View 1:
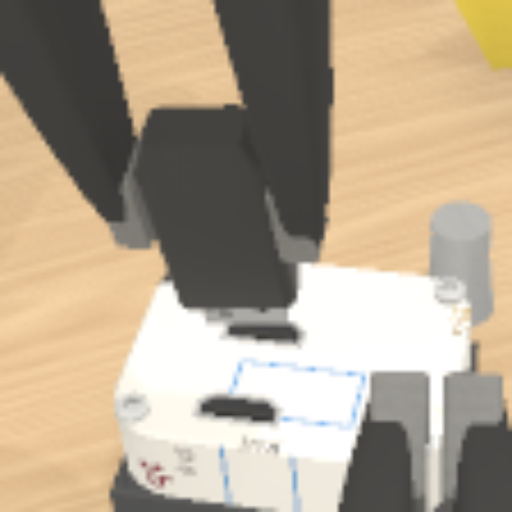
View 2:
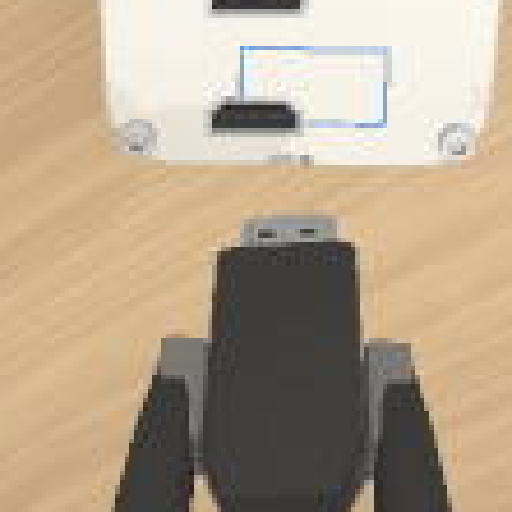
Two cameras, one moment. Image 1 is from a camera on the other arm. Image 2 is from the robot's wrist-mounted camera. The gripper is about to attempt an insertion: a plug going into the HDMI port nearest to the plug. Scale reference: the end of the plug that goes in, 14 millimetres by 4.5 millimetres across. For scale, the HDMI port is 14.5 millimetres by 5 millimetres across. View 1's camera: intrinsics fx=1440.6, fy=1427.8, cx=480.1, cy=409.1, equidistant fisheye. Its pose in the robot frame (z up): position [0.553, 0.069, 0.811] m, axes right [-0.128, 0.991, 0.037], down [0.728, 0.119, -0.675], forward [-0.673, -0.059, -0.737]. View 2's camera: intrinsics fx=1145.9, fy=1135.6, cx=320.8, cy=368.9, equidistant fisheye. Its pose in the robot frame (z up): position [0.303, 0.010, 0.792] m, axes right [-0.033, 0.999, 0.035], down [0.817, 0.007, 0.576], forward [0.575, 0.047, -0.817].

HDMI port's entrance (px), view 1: [238, 408]
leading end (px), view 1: [248, 313]
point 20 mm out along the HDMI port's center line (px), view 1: [229, 333]
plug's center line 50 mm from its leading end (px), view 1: [194, 129]
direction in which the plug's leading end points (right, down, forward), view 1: [0.02, 0.47, 0.88]
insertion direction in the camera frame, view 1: [-0.04, 0.68, 0.74]
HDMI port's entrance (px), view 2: [254, 116]
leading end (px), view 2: [289, 224]
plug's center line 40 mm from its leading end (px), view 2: [284, 440]
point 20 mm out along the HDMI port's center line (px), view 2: [252, 166]
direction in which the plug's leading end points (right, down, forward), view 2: [0.00, -0.76, 0.65]
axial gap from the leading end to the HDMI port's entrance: 30 mm
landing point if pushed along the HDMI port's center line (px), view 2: [287, 142]
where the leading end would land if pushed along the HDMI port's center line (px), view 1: [261, 430]

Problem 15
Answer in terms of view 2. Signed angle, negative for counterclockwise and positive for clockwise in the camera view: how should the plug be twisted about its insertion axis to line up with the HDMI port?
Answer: 7°

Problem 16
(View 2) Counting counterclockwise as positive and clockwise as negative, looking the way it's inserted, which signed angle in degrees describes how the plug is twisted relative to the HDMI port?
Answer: 7°

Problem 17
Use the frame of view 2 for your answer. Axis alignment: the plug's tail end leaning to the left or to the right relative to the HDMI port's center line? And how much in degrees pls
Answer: left, 1°

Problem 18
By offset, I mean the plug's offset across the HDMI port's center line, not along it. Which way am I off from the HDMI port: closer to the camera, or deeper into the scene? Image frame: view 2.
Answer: Deeper into the scene.

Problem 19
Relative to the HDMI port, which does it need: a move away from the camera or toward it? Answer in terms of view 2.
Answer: toward

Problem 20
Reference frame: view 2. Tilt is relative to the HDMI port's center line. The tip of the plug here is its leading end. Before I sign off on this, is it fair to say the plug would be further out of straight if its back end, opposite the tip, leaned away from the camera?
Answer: Yes

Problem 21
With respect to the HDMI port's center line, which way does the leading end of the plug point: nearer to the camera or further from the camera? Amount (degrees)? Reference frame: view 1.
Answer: further, 14°
